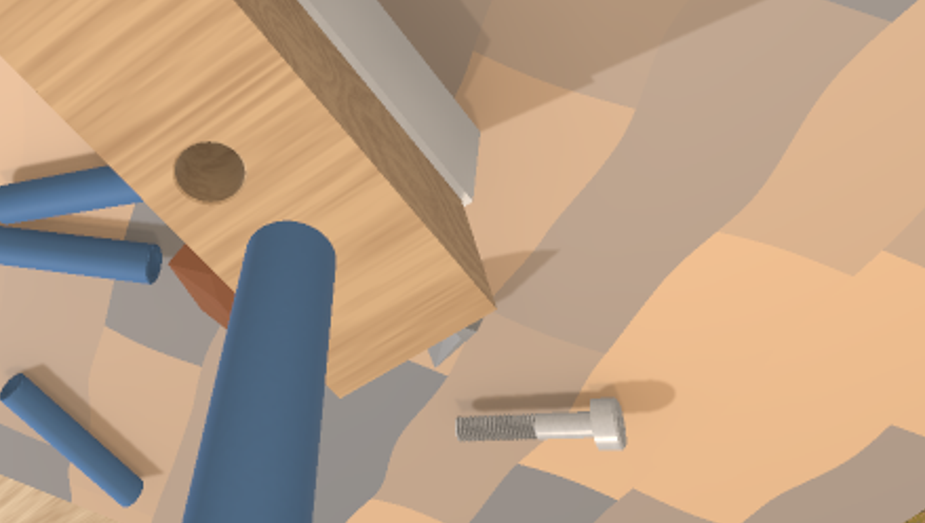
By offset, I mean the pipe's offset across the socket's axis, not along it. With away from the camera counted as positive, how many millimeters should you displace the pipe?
9.1 mm
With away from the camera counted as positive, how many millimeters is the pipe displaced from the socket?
-9.1 mm
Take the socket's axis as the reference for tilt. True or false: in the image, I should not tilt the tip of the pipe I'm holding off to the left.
False
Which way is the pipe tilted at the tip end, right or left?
Right
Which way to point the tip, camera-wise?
Away from the camera.
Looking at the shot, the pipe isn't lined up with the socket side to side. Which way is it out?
Right
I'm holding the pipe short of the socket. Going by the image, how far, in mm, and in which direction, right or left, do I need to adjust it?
10.6 mm, left
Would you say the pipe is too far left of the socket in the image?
No
